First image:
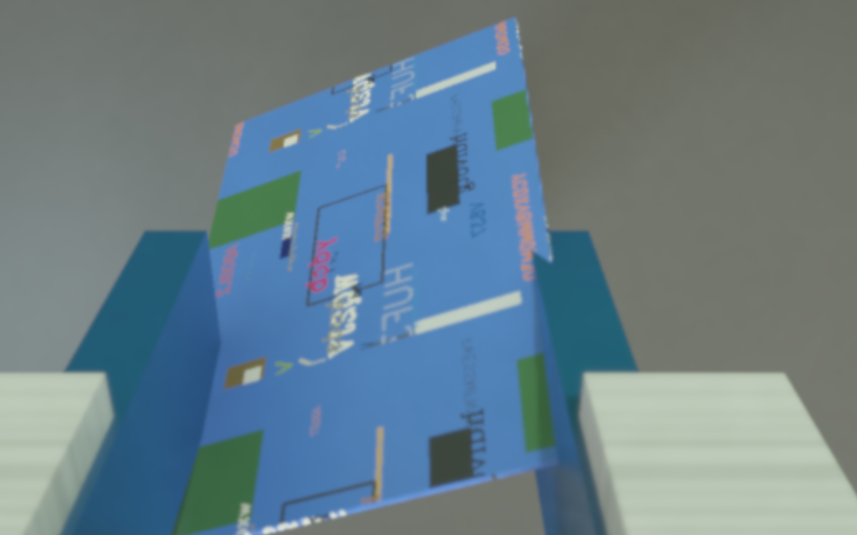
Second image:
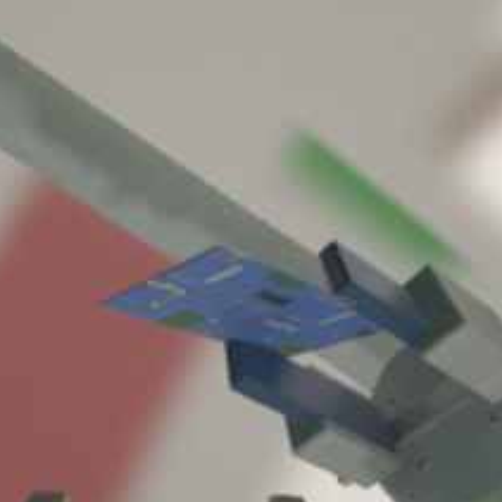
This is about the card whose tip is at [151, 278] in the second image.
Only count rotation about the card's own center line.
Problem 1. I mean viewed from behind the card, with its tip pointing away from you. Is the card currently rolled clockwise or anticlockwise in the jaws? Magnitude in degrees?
Anticlockwise, 24°
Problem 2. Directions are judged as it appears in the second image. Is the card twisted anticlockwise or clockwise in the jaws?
Clockwise
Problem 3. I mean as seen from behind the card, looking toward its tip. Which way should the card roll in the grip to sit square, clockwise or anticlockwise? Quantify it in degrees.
Clockwise, 24°
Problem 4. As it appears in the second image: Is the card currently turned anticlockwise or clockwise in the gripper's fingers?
Clockwise
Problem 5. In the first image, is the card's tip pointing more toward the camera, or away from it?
Away
